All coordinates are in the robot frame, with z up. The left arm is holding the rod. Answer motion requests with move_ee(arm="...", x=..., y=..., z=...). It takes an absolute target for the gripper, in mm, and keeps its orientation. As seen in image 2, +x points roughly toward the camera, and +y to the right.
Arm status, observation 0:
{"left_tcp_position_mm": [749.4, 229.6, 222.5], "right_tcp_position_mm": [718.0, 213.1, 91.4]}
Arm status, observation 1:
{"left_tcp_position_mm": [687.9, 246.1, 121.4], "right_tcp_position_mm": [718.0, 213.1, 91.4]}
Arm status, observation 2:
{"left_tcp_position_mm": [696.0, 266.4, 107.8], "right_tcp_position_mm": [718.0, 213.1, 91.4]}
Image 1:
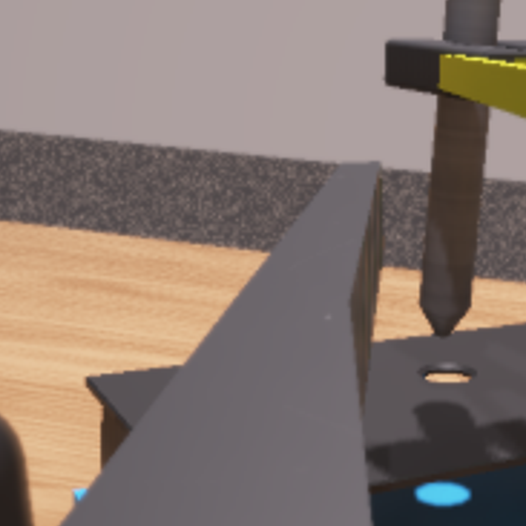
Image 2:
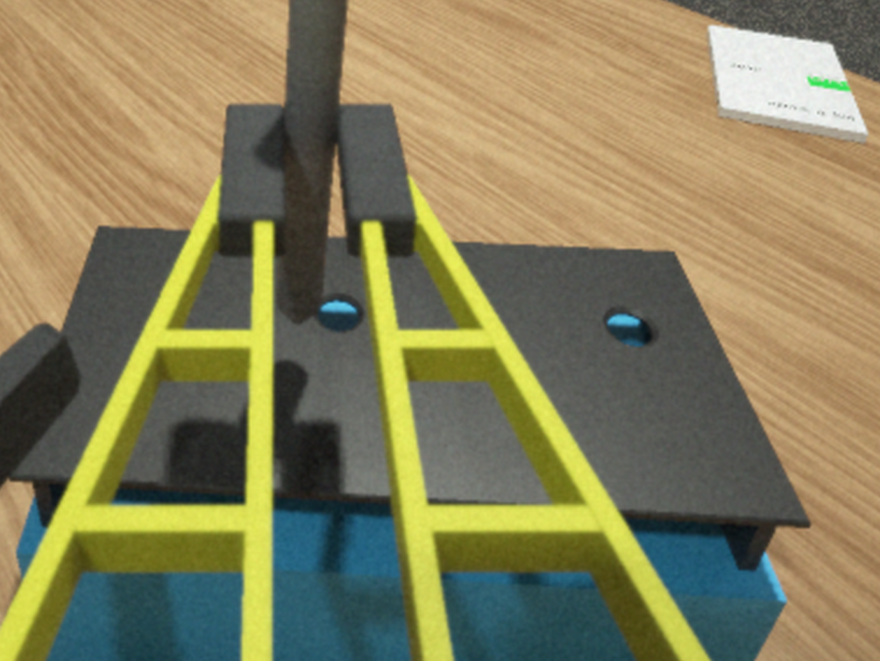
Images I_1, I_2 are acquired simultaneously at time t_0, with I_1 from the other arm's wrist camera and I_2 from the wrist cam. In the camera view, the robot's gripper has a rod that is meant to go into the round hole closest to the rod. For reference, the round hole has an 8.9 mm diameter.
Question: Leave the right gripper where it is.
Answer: move_ee(arm="right", x=718.0, y=213.1, z=91.4)

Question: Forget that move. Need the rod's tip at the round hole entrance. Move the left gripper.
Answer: move_ee(arm="left", x=683.4, y=274.8, z=96.5)

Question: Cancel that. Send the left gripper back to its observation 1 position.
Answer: move_ee(arm="left", x=687.9, y=246.1, z=121.4)
